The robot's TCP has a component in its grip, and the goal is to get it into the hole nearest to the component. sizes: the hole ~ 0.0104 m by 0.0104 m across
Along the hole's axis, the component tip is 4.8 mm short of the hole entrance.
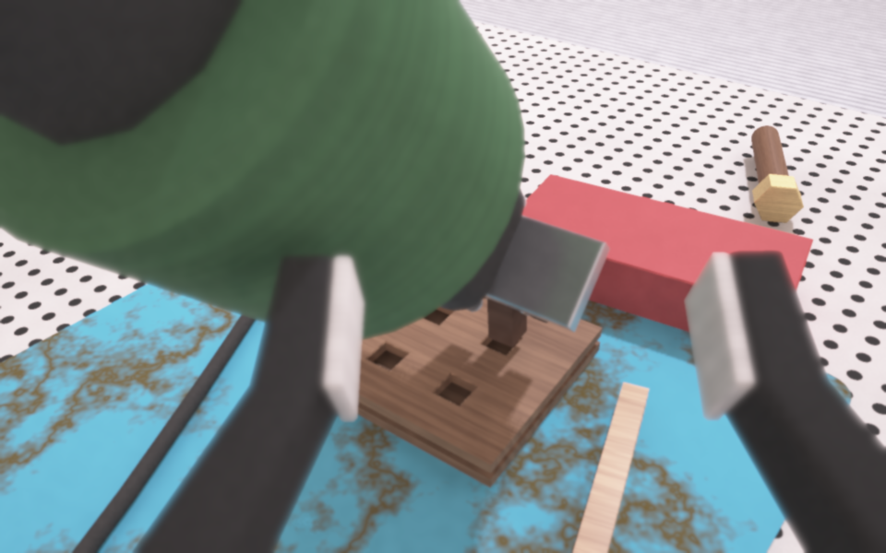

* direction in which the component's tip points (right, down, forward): [0.06, 0.79, 0.61]
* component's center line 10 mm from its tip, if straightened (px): x=508, y=312

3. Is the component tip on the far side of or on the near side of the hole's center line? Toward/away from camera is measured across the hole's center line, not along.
near side

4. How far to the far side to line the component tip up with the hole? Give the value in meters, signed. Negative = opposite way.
+0.0019

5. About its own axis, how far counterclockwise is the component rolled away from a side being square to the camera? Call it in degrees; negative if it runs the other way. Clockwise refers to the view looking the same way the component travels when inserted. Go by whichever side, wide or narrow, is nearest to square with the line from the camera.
-31
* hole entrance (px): x=501, y=340

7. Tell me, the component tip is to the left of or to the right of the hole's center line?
right
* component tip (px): x=507, y=334
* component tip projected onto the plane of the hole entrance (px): x=507, y=344
